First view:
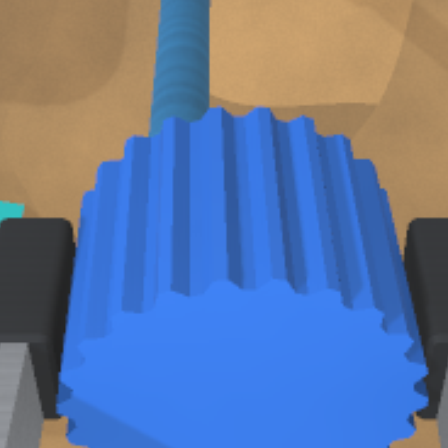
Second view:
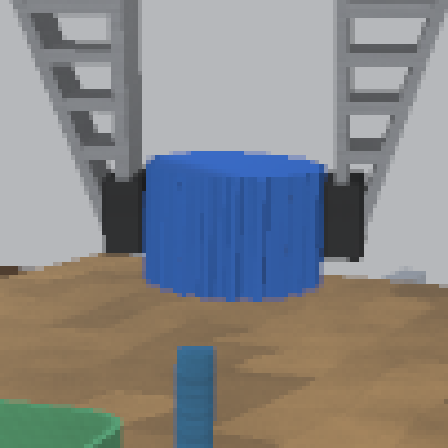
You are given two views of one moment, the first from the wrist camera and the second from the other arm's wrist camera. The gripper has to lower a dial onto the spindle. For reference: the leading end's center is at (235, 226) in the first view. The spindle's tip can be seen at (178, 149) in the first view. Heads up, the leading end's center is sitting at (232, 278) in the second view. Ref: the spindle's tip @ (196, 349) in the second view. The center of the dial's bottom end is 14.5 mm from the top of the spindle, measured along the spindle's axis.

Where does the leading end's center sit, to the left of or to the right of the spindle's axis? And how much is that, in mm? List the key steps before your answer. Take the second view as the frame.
Leading end at (232, 278), spindle at (196, 349)
Gap along the axis ≈ 14.5 mm
Pushed straight on, it lands at (230, 350)
Its miss has a component of 34.3 px right
Scale that way ≈ 5.02 px/mm
Offset = 34.3 / 5.02 = 6.8 mm
Answer: right, 6.8 mm
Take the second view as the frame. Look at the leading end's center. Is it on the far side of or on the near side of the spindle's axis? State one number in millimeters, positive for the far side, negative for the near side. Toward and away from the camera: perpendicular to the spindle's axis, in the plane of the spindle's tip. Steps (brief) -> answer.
The second view: leading end at (232, 278), spindle at (196, 349)
The first view: leading end at (235, 226), spindle at (178, 149)
Let g be the gap along the axis, d the offset away from the second view's camera, and s the offset to the right in the second view
s ≈ 6.8 mm
In the second view it looks 14.0 mm out along the axis: 0.98 g + 0.21 d = 14.0
In the first view it looks 8.4 mm out along the axis: 0.61 g - 0.77 d - 0.16 s = 8.4
Solving: g = 14.5 mm, d = -0.9 mm
Answer: -0.9
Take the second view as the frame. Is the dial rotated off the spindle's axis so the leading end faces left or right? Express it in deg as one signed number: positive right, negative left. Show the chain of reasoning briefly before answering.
Leading end at (232, 278)
20 mm back along its center line: (236, 179)
If it were straight, that would be at (235, 178)
The difference has a component of 0.7 px right
At about 5.09 px/mm, that's 0.7 / 5.09 = 0.1 mm
Its back end leans asin(0.1 / 20) = 0° that way
Answer: 0
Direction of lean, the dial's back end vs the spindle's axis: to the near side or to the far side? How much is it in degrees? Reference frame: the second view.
near side, 4°
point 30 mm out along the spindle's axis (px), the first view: (169, 334)
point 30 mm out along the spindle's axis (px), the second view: (200, 200)
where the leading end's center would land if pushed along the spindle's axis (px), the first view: (232, 148)
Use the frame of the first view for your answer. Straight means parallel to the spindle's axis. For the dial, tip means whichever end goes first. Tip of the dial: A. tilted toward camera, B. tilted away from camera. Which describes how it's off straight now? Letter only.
A
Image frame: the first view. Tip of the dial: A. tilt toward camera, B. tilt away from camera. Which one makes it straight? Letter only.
B
